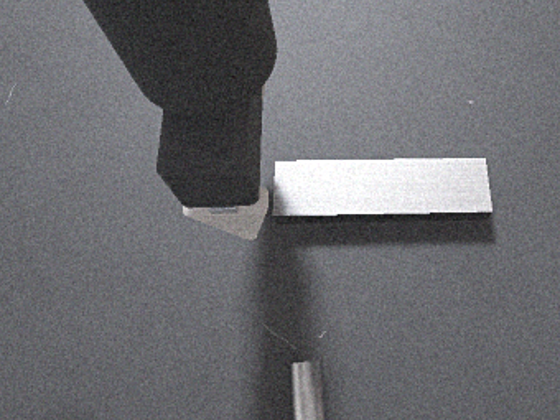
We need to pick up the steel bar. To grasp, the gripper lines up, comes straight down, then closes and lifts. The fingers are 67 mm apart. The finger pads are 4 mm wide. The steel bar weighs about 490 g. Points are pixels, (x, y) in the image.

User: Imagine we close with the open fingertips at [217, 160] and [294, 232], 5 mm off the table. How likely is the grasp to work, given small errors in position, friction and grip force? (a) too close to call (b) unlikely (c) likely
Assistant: b
